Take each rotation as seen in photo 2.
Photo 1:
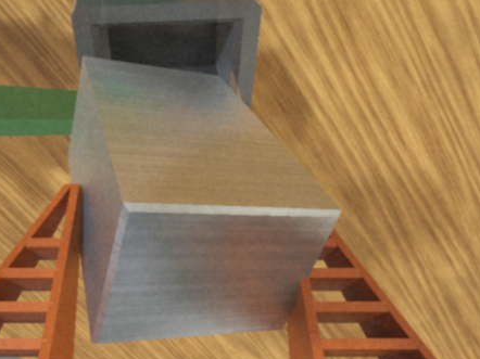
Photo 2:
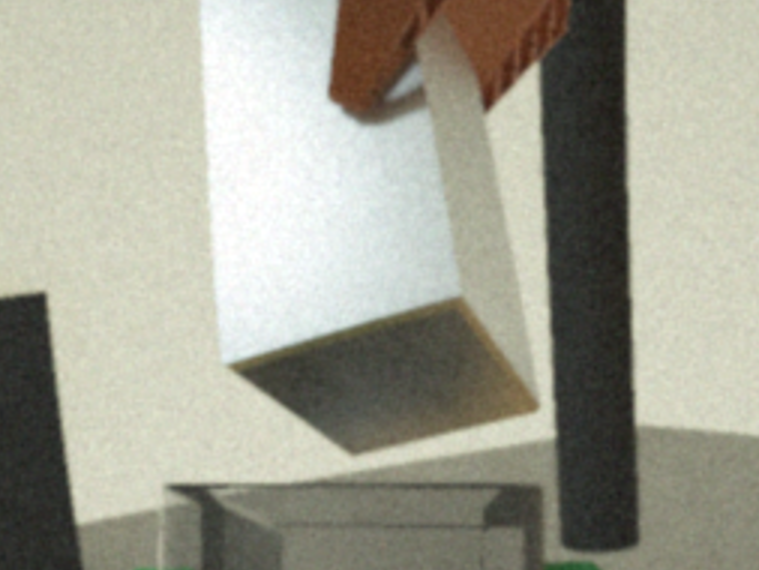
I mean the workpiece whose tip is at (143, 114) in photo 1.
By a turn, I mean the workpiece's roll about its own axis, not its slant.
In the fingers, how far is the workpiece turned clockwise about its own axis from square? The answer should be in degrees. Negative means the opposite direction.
-14
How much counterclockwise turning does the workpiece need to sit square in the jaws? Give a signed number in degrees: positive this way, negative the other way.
-14
